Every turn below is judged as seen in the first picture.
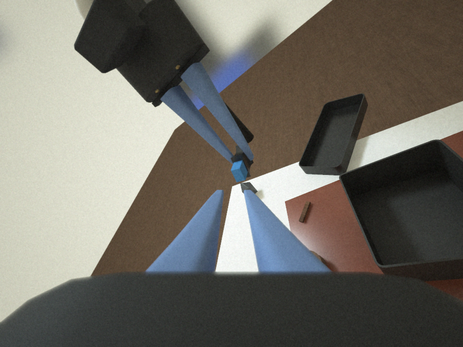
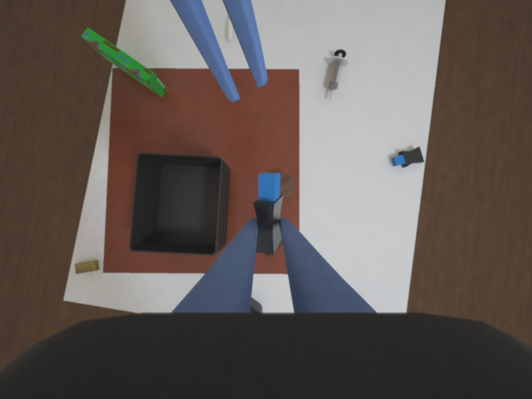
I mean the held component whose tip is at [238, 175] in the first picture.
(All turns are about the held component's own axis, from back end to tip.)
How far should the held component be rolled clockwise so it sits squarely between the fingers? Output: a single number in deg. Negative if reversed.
-15

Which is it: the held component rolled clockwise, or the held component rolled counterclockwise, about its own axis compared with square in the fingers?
Clockwise
